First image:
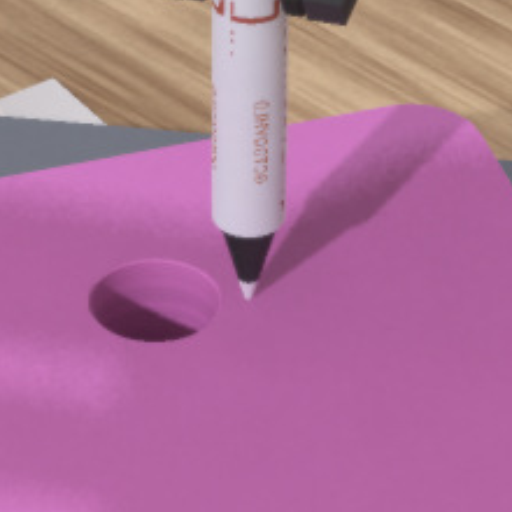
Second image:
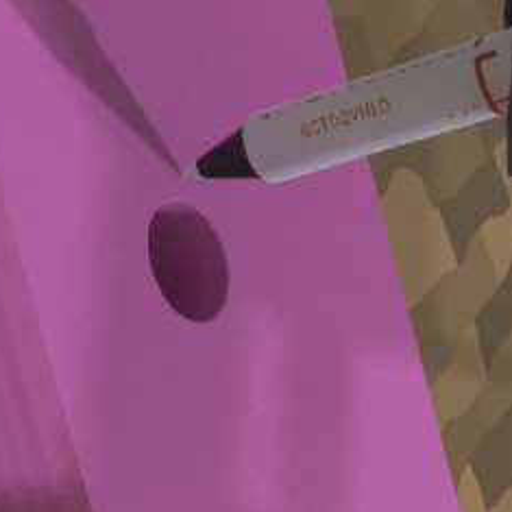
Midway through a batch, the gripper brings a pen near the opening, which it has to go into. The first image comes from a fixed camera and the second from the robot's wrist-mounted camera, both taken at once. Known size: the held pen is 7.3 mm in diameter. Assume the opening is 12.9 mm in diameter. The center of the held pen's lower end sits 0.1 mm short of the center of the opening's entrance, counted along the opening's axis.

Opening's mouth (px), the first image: (154, 300)
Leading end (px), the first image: (248, 297)
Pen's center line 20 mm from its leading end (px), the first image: (249, 135)
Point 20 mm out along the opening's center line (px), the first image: (153, 138)
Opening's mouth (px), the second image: (190, 260)
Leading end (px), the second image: (182, 174)
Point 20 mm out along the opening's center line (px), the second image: (356, 213)
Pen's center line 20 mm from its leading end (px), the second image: (346, 122)
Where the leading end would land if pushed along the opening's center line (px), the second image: (181, 174)
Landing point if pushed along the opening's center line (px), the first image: (248, 298)
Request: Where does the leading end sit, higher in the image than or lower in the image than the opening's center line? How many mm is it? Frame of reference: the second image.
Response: 9 mm higher
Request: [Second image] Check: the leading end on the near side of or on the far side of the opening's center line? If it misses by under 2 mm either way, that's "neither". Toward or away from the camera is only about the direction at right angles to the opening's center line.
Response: Far side
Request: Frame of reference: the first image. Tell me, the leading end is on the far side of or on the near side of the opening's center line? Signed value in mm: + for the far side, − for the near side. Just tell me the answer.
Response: 0
